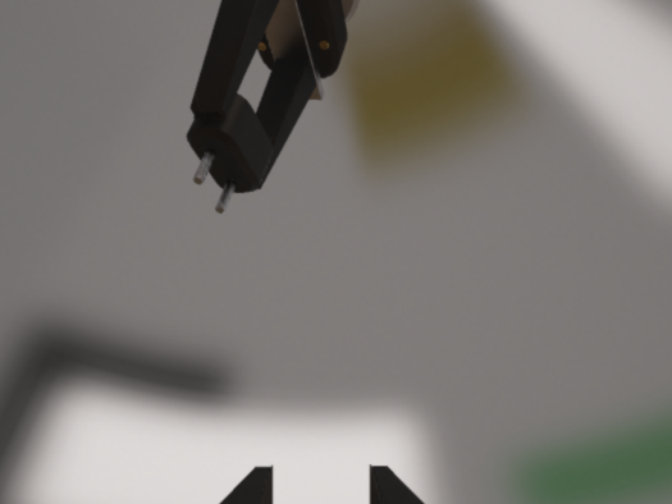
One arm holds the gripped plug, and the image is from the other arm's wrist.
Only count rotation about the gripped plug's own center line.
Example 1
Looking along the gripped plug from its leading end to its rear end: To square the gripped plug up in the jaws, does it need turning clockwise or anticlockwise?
Clockwise

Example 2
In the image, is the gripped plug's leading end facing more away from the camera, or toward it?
Toward

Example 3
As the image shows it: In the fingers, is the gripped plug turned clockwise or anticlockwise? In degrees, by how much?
Anticlockwise, 6°
